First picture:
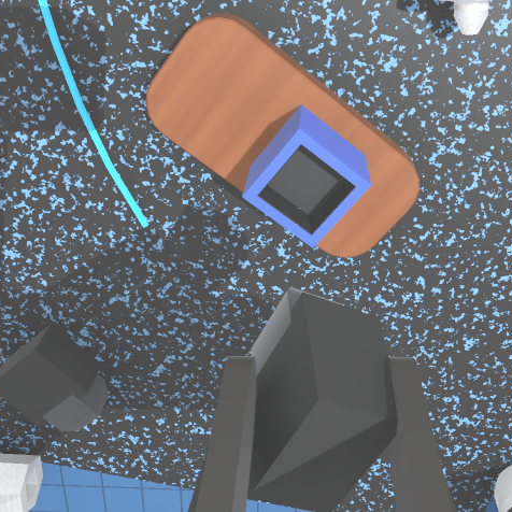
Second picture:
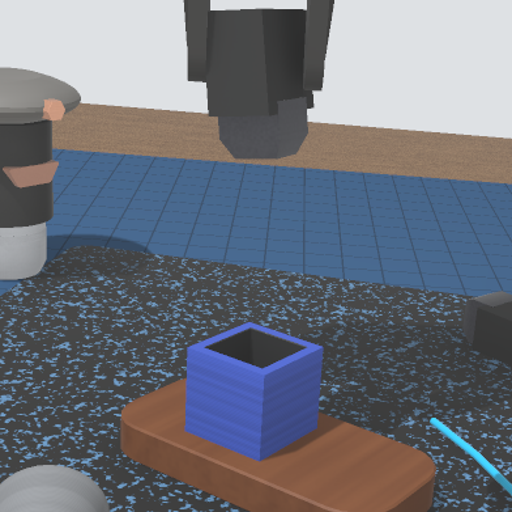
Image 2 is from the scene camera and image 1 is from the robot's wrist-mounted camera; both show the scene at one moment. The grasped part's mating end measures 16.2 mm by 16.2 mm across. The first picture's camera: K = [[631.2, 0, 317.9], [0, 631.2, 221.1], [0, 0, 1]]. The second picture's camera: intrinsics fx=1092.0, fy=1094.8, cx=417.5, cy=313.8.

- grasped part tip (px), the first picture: [303, 315]
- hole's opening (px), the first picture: [306, 191]
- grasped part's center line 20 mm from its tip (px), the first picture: [314, 390]
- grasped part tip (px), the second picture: [266, 156]
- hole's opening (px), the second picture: [256, 347]
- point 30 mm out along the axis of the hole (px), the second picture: [262, 235]
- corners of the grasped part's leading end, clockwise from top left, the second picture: [235, 159], [255, 153], [296, 154], [276, 159]
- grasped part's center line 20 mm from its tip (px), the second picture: [260, 73]
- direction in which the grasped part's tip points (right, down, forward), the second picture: [0.03, 0.97, 0.25]
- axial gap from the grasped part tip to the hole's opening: 48.3 mm
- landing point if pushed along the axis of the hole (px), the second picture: [256, 336]
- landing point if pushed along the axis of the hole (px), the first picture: [306, 214]

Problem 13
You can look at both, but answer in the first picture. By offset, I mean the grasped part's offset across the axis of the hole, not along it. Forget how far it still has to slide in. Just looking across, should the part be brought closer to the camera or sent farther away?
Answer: closer

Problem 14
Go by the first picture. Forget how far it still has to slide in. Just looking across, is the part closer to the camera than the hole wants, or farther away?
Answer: farther away

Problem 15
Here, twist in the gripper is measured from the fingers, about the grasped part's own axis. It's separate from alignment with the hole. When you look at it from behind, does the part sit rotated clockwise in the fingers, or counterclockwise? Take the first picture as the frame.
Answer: clockwise

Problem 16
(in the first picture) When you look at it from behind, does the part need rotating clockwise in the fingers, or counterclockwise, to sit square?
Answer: counterclockwise

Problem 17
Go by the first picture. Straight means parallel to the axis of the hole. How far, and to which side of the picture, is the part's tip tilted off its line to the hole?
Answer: 6.9° to the left

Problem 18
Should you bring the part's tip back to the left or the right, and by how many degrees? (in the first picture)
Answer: The right, 6.9°

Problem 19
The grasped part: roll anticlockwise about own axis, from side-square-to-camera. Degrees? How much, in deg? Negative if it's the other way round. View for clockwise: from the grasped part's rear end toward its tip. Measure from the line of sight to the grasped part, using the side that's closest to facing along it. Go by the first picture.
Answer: -33.4

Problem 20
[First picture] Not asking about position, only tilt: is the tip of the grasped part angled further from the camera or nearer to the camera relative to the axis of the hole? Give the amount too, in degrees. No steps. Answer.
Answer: 7.2 degrees nearer

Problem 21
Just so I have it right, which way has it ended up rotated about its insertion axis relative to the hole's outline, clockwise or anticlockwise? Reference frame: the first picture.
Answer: Anticlockwise

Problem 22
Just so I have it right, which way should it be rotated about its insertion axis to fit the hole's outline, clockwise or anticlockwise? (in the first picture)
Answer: Clockwise
